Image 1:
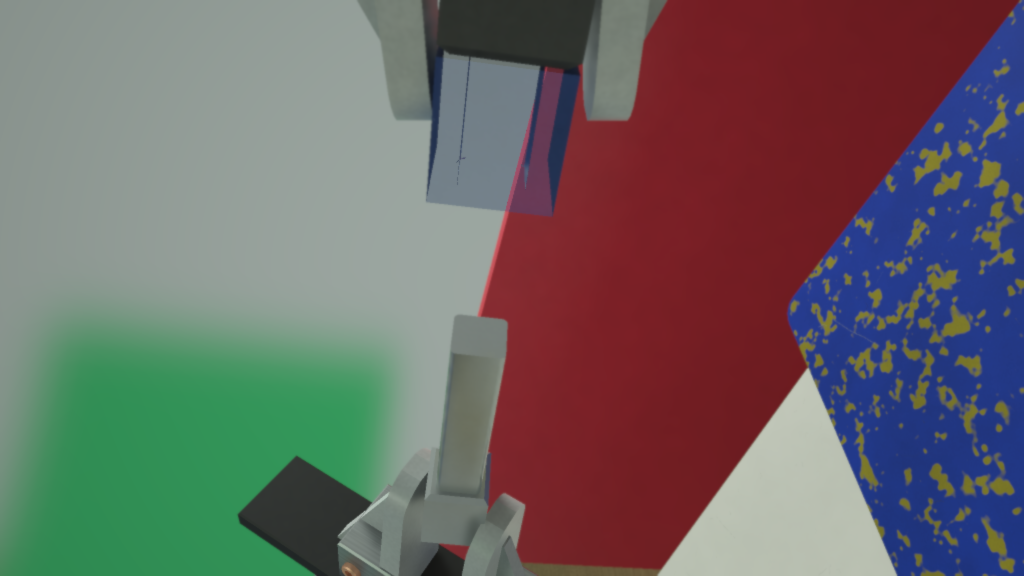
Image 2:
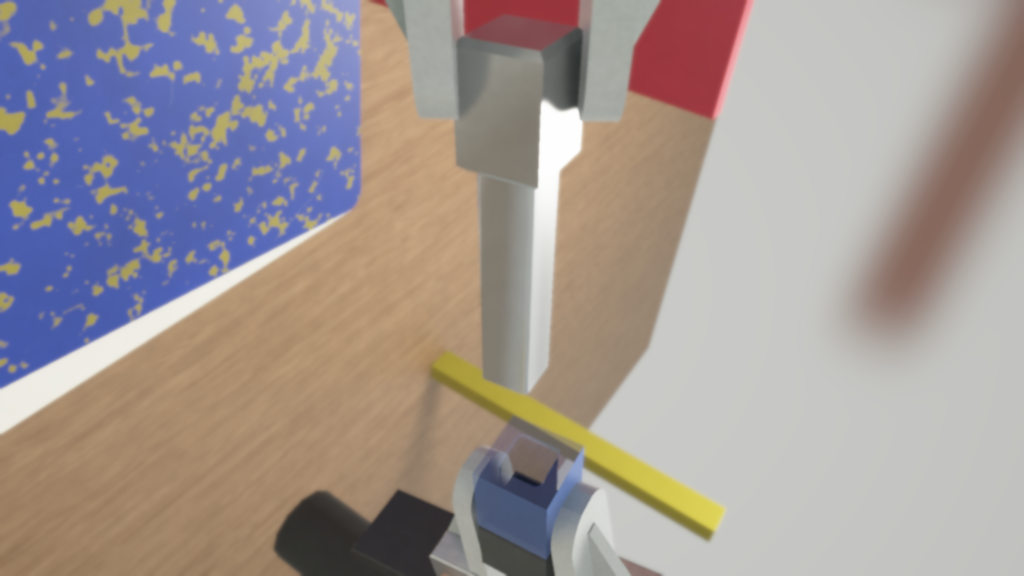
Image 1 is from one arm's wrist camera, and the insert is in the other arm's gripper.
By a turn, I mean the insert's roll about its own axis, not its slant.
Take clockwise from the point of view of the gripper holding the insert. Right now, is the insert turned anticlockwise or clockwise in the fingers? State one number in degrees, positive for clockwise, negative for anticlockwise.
+28
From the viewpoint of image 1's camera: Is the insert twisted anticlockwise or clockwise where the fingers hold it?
Anticlockwise
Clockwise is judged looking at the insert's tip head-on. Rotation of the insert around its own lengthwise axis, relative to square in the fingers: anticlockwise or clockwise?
Anticlockwise
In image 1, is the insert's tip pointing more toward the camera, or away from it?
Toward
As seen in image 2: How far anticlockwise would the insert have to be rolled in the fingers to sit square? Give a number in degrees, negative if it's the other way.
+28
